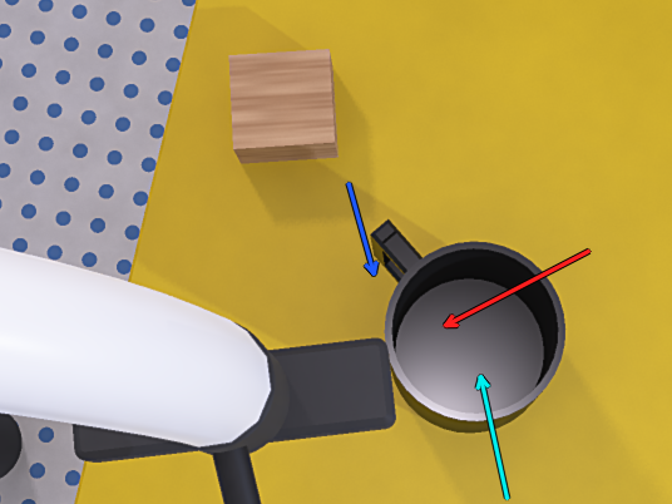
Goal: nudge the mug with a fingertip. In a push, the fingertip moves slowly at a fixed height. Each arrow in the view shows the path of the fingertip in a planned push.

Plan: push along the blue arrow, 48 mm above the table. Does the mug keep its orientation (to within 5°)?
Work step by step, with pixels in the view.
The push goes from (348, 184) to (374, 273).
In the view, it goes mostly down.
The center of mass is at (464, 335).
The push's line passes left of the center of mass.
Pushing down, left of the center of mass, turns it counterclockwise.
Answer: No.
